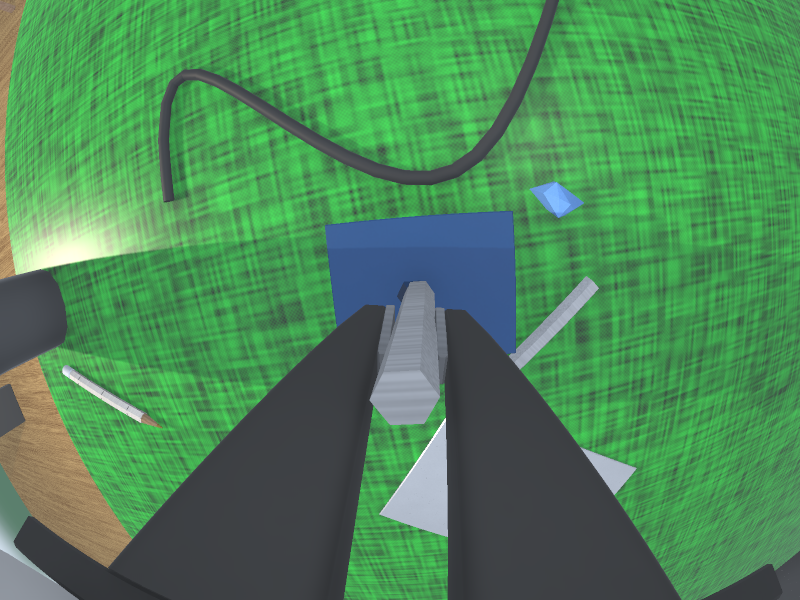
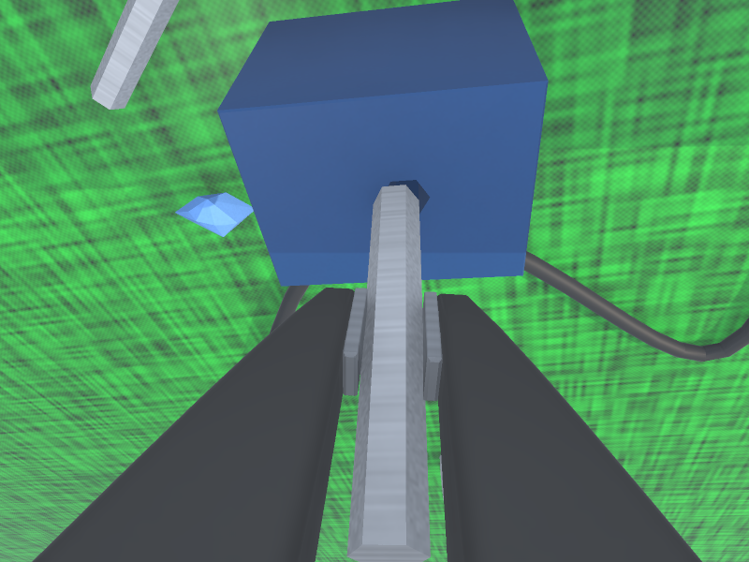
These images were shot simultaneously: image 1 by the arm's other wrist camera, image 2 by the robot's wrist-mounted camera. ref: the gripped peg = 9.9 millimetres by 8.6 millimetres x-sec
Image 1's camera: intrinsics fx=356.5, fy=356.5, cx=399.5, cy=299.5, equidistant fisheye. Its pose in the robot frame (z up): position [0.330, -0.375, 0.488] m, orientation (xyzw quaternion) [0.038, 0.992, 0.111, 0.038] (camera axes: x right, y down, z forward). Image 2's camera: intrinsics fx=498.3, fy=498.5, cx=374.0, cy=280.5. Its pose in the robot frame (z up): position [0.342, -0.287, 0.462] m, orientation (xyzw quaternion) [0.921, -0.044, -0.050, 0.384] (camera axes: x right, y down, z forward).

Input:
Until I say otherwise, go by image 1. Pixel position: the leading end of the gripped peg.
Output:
(419, 294)
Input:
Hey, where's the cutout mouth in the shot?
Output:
(413, 295)
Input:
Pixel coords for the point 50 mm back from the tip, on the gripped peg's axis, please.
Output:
(411, 349)
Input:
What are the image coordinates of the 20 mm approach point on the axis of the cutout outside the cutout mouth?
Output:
(410, 310)
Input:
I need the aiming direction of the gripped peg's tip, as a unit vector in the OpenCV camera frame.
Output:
[0.08, -0.22, 0.97]
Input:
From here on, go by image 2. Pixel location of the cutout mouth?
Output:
(405, 198)
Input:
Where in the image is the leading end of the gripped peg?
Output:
(395, 202)
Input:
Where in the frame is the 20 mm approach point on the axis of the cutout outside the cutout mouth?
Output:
(403, 262)
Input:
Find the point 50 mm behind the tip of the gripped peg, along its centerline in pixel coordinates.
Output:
(391, 409)
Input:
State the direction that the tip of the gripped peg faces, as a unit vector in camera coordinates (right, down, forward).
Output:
[0.04, -0.71, 0.70]
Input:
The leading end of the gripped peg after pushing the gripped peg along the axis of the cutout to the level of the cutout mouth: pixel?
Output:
(396, 200)
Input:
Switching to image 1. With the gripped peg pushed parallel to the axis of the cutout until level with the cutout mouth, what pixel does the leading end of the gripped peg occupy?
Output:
(419, 293)
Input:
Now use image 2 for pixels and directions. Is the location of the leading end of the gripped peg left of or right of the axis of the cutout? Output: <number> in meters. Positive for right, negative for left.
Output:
-0.0019
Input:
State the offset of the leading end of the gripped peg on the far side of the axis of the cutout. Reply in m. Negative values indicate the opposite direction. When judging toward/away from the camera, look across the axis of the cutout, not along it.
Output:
0.0005
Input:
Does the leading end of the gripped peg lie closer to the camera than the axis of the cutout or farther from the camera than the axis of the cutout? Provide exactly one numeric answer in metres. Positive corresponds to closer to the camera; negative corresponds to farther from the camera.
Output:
-0.0005
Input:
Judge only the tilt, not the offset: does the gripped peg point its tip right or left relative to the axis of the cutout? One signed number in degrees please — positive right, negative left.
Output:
-1
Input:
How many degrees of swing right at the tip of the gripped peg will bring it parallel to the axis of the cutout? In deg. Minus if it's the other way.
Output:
1
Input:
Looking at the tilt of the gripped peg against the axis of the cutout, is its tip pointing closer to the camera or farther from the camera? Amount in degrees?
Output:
0°
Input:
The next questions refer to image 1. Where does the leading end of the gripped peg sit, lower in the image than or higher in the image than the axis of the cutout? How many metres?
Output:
Higher, 0.0004 m
